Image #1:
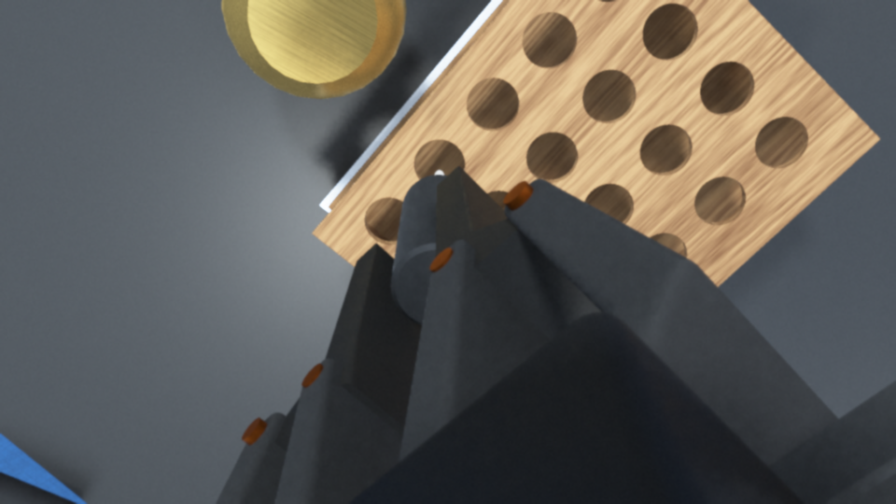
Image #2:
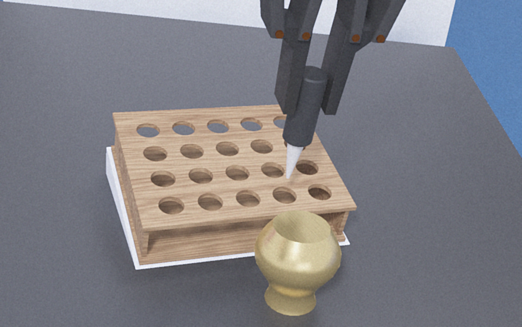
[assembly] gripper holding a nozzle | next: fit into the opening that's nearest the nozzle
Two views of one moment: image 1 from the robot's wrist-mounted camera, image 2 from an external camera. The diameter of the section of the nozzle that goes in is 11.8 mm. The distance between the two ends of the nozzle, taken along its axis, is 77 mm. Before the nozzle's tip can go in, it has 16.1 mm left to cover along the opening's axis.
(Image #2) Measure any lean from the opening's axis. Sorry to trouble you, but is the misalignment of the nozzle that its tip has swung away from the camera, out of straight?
No
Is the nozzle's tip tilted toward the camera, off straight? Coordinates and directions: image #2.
Yes.
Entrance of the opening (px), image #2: (284, 195)
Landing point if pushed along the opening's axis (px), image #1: (441, 161)
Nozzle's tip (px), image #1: (439, 174)
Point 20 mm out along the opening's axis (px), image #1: (437, 181)
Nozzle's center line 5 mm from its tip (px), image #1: (439, 179)
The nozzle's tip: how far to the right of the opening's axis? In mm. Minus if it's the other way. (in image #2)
-1
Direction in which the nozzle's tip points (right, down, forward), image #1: [-0.01, -0.39, 0.92]
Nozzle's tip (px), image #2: (287, 177)
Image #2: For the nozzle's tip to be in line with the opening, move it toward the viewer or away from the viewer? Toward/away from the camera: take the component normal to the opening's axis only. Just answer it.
Away
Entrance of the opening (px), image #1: (439, 164)
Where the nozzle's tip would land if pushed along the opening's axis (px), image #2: (283, 195)
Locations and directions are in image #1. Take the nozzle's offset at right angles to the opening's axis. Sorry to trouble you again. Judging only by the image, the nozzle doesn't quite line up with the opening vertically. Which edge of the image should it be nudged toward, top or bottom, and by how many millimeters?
Bottom, 1 mm
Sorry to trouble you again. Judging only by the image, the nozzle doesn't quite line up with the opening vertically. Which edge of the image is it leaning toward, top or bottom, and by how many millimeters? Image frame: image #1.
Top, 1 mm
